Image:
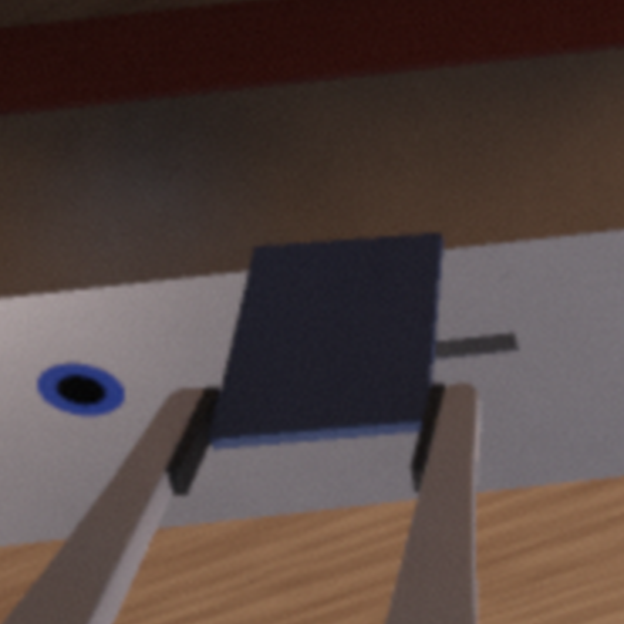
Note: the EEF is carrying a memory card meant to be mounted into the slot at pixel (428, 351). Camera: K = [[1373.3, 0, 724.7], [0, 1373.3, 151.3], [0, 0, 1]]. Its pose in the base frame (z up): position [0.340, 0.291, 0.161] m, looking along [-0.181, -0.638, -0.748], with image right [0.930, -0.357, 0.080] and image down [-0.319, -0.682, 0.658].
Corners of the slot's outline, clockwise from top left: (337, 353), (513, 333), (518, 349), (343, 369)
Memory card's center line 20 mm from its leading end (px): (332, 357)
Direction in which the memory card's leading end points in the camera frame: [-0.11, -0.62, 0.78]
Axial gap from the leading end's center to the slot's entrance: 0.0035 m
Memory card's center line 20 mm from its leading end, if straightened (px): (329, 362)
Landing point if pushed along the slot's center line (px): (353, 225)
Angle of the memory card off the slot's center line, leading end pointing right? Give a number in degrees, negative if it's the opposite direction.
-1
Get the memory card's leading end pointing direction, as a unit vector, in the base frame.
[-0.04, -0.03, -1.00]
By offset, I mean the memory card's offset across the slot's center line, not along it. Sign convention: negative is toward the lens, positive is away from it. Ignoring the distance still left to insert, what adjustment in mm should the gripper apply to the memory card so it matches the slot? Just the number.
23.8
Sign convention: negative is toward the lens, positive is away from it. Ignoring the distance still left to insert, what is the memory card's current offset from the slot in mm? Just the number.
-23.8
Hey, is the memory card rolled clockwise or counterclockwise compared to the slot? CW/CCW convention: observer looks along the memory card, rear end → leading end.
Clockwise
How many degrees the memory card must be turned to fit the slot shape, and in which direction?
4° counterclockwise
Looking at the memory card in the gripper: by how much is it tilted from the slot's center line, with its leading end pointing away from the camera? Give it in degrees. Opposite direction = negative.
3
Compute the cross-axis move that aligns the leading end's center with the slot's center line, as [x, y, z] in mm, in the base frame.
[-3.6, -26.6, 0.0]
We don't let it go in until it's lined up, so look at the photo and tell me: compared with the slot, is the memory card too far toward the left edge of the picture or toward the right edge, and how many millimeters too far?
Toward the left edge, 12.4 mm
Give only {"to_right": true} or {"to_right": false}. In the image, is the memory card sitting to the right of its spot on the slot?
{"to_right": false}
